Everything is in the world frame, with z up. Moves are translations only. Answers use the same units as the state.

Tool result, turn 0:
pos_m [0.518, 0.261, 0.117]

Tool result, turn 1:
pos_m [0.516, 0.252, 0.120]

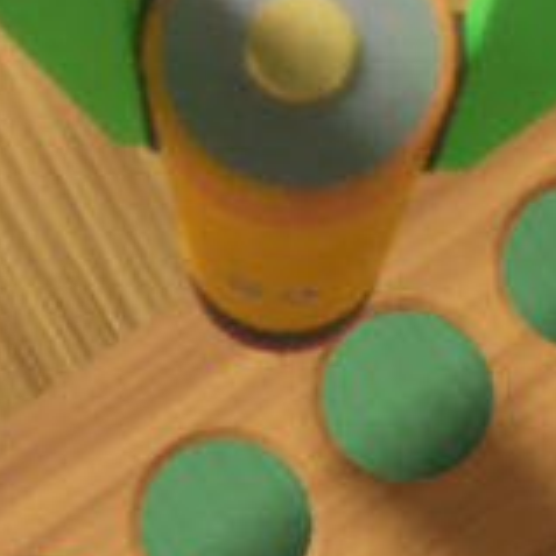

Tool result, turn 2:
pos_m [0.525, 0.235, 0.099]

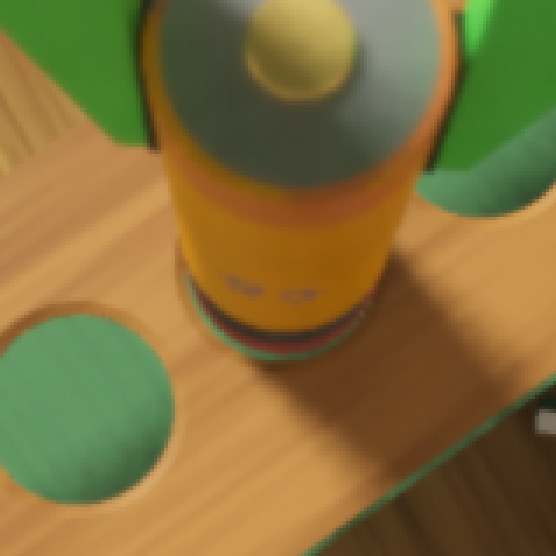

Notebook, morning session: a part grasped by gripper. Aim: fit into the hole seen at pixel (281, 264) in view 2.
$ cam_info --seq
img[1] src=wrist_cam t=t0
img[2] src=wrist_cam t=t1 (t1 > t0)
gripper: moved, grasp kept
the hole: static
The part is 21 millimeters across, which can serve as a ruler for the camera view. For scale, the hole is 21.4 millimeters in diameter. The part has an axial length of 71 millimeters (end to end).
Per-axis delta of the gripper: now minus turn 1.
[0.009, -0.017, -0.021]
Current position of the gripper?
[0.525, 0.235, 0.099]
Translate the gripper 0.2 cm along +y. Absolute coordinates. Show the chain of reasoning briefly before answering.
Now at [0.525, 0.235, 0.099]
Move by [0.000, 0.002, 0.000]
x: 0.525 + 0.000 = 0.525
y: 0.235 + 0.002 = 0.237
z: 0.099 + 0.000 = 0.099
Answer: [0.525, 0.237, 0.099]
